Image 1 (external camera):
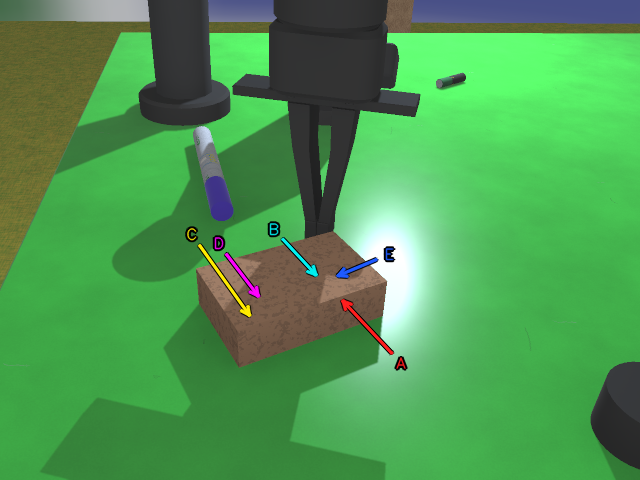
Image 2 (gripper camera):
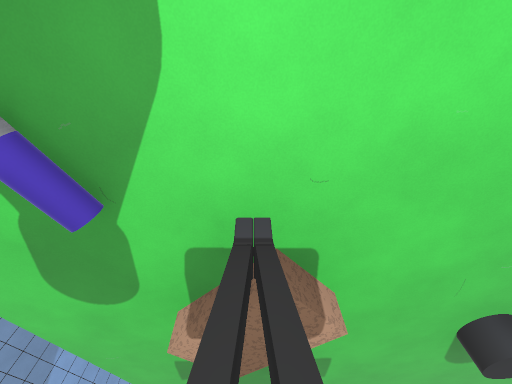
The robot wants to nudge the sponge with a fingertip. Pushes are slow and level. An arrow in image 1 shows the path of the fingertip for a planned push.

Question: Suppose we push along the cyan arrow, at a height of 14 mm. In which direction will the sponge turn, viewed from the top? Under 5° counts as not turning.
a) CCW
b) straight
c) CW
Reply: c
